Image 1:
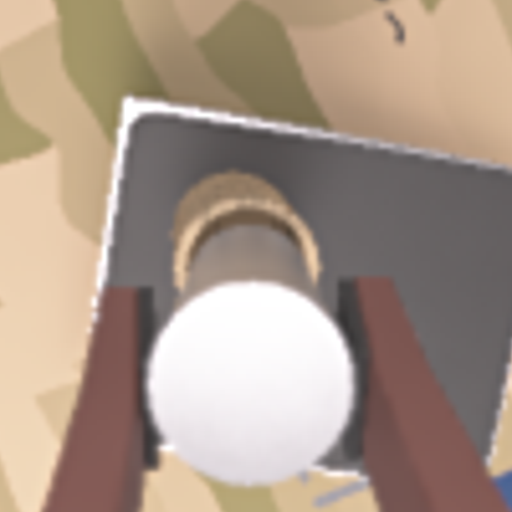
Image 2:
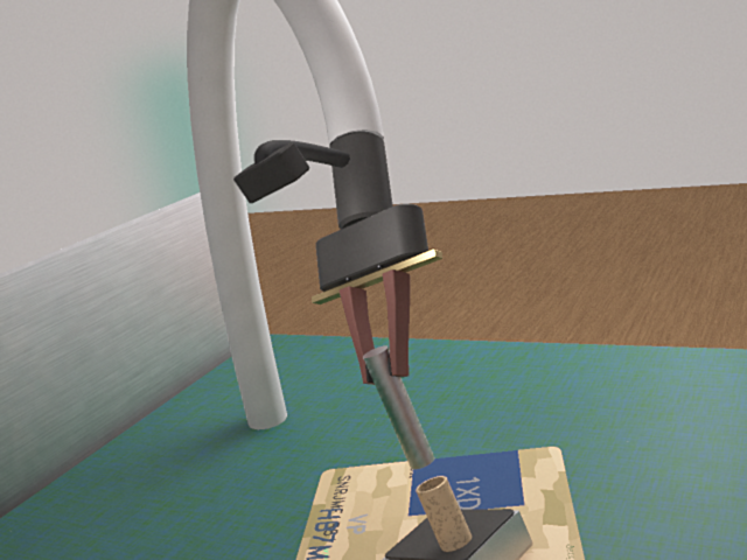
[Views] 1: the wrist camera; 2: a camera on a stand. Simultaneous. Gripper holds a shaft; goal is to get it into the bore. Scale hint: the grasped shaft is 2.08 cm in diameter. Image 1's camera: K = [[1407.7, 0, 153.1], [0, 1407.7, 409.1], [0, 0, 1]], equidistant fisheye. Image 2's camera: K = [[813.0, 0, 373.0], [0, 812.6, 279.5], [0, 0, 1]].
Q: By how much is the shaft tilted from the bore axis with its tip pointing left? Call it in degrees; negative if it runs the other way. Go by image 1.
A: -3.6
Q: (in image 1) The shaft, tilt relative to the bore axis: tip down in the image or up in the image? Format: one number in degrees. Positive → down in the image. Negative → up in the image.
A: 3.5
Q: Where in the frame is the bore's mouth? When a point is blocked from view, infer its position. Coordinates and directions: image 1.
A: (247, 268)
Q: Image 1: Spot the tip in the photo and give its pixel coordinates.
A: (249, 285)
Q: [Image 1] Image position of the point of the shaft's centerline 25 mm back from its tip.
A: (249, 302)
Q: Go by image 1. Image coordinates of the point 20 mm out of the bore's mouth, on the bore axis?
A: (254, 287)
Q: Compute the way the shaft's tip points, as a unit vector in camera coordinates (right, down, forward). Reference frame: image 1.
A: [0.07, -0.19, 0.98]
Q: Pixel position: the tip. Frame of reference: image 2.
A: (422, 462)
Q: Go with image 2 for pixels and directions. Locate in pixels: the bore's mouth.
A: (431, 484)
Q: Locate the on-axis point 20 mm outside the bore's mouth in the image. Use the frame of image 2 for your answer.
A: (421, 461)
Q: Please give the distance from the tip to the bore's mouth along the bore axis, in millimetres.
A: 19.3
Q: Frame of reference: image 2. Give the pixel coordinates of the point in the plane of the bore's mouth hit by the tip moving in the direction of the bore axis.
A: (431, 484)
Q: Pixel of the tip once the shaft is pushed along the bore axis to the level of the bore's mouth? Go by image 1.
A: (242, 267)
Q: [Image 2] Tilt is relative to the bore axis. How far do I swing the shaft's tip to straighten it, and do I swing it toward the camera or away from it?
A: 5.0°, toward the camera
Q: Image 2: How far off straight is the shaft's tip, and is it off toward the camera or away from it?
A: 5.0°, away from the camera
